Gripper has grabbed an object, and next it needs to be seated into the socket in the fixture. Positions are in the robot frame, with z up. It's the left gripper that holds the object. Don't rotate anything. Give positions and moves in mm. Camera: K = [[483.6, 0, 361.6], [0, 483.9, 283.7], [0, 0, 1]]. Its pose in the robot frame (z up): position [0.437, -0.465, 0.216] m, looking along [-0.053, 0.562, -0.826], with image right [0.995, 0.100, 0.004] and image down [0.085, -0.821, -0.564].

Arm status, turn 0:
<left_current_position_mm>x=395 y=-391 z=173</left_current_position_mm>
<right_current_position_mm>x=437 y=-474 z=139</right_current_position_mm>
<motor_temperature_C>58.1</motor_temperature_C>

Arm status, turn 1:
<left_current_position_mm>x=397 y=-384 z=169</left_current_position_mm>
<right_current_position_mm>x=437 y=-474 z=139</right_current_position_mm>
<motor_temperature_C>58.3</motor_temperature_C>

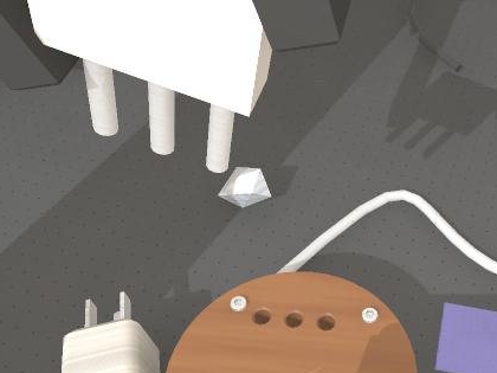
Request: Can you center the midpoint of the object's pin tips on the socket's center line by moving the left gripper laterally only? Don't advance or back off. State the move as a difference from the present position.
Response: x=18 y=8 z=0
